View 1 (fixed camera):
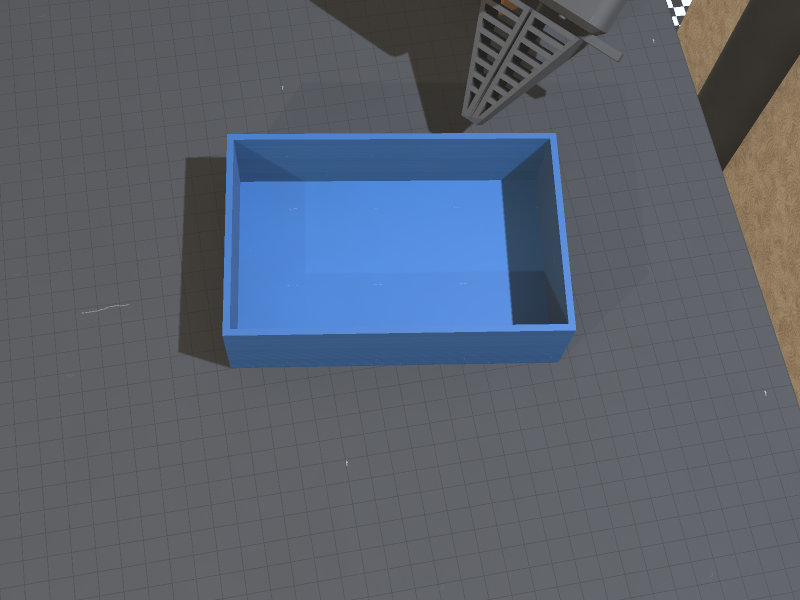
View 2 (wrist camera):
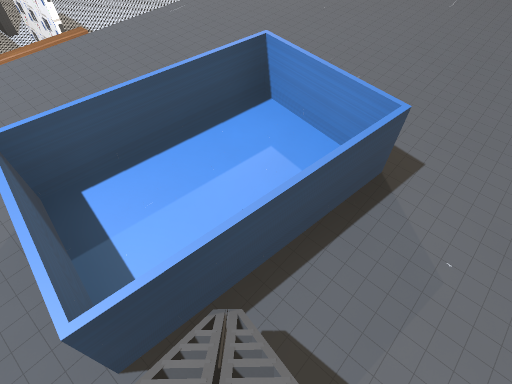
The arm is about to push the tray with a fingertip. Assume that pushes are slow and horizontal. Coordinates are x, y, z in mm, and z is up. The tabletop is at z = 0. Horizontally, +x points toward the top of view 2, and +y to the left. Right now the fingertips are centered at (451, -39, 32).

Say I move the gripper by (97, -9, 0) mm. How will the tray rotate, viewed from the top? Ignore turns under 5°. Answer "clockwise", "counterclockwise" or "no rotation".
counterclockwise
